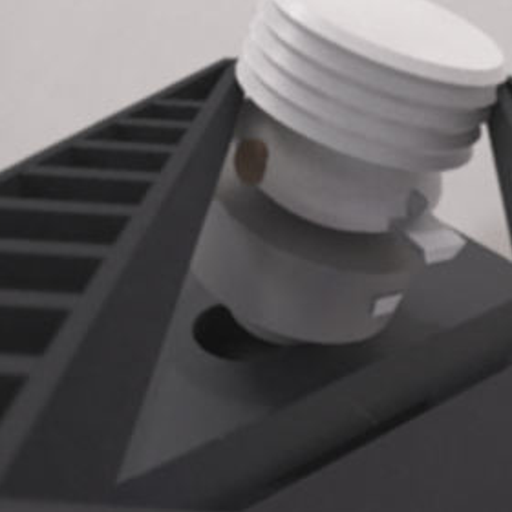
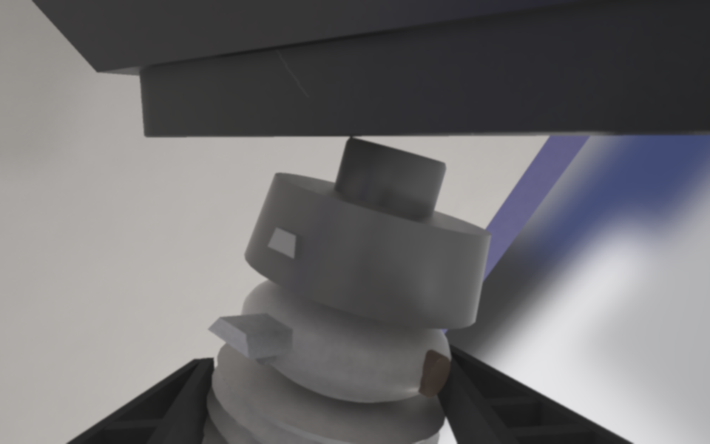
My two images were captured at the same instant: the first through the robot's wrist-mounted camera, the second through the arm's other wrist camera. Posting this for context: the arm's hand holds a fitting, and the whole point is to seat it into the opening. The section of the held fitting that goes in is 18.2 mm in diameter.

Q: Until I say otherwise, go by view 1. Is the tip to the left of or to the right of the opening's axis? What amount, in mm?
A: 5 mm right
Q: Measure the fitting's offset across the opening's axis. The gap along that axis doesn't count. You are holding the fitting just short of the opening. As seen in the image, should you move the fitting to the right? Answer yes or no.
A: No
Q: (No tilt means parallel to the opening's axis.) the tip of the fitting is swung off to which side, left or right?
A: left
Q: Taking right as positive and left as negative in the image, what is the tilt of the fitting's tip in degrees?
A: -16°
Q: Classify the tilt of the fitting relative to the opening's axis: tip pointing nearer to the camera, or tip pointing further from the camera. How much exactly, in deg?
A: 2 degrees further
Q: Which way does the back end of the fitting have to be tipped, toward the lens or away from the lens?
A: Away from the lens
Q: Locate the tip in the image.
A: [274, 312]
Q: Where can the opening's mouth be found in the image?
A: [246, 328]
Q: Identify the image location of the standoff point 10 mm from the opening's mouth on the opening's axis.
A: [249, 279]
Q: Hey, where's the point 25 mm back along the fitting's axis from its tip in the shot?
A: [320, 196]
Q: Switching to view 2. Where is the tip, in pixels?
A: [397, 149]
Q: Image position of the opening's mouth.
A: [426, 134]
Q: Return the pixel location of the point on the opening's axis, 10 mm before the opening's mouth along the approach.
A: [425, 192]
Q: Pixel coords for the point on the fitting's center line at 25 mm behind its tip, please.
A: [359, 284]
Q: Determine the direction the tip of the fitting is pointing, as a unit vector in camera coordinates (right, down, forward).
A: [0.27, -0.96, -0.12]
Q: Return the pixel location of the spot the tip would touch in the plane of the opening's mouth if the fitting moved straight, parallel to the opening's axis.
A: [397, 135]
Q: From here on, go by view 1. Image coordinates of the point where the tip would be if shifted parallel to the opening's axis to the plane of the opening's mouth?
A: [274, 325]
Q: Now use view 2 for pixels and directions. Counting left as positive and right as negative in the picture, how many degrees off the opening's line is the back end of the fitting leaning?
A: 16°
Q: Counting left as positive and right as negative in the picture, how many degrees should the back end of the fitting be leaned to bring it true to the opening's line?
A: -16°
